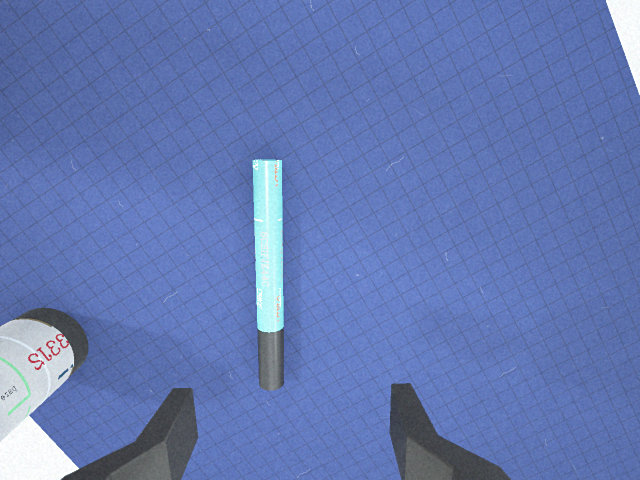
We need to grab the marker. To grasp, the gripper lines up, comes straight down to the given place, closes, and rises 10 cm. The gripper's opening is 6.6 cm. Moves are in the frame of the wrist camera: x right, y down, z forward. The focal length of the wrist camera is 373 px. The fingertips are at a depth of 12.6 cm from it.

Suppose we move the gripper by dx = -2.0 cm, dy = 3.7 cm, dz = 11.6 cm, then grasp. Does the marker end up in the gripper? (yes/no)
yes

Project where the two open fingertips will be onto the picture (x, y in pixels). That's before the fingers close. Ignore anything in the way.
(224, 386) and (326, 384)

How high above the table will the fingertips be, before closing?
0.6 cm

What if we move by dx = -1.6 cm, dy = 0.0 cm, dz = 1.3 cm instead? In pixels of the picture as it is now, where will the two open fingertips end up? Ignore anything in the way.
(164, 397) and (341, 394)

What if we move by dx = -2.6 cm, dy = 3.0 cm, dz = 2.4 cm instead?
(150, 460) and (314, 457)

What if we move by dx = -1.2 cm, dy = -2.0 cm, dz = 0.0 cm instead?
(161, 355) and (356, 351)
